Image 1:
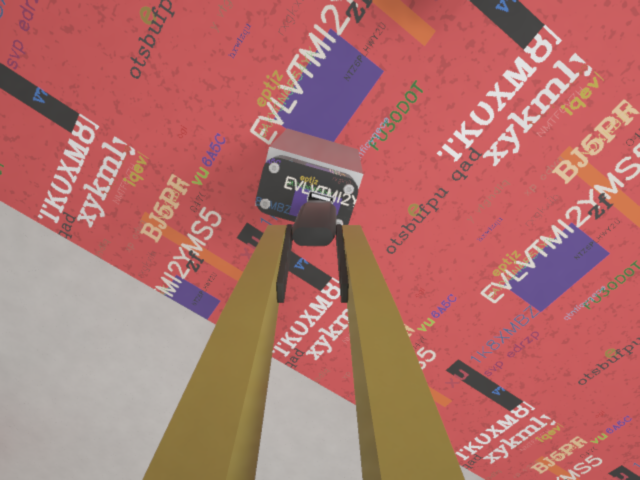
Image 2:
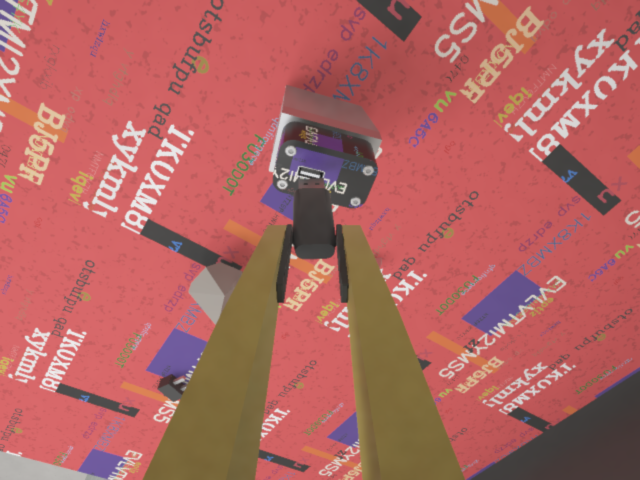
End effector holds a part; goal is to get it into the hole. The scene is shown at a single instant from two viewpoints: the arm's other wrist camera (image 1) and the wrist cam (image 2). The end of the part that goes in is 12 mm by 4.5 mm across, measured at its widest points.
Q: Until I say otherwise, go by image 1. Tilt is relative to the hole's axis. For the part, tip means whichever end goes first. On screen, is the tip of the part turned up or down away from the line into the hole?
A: up
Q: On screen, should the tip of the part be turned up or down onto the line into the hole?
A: down
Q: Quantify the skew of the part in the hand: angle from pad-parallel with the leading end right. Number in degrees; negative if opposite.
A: 2.6
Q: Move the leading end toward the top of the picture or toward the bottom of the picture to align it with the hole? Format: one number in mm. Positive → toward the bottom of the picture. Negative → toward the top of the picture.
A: -1.1
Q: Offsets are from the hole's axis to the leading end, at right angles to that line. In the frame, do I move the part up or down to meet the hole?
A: up
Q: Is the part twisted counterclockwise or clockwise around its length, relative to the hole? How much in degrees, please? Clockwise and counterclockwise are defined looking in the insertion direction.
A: counterclockwise, 15.8 degrees
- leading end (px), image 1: (319, 205)
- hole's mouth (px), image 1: (320, 199)
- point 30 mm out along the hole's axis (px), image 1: (319, 210)
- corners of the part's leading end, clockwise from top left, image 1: (307, 200), (331, 200), (331, 209), (307, 209)
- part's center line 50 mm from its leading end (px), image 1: (313, 235)
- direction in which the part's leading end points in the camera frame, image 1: [0.05, -0.30, 0.95]
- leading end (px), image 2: (311, 182)
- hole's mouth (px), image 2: (310, 173)
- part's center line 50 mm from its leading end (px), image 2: (314, 248)
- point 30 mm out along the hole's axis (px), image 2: (310, 208)
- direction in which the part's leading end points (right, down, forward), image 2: [-0.05, -0.60, 0.80]
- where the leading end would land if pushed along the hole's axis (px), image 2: (311, 171)
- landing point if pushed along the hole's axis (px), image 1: (319, 201)
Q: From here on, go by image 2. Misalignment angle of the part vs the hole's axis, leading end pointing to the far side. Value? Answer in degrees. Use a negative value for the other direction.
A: 2.1
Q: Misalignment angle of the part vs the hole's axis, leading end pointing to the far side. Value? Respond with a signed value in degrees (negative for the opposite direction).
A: 2.1
